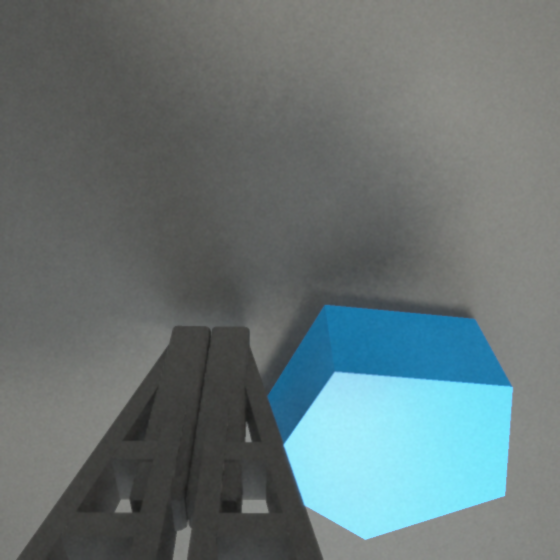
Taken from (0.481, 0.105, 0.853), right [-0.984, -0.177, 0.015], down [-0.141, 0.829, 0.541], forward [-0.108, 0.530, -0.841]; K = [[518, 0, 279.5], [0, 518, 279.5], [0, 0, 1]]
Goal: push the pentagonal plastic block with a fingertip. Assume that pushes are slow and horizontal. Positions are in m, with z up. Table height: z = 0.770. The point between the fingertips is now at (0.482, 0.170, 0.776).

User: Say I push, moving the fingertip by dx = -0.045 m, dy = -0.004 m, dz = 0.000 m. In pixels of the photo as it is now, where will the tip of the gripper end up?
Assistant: (444, 355)

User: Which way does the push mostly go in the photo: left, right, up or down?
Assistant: right

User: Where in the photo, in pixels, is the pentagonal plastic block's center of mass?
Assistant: (385, 422)

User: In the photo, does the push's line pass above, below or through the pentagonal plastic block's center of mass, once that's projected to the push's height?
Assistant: Above it

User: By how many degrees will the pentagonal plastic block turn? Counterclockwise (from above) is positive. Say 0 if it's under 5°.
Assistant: -53
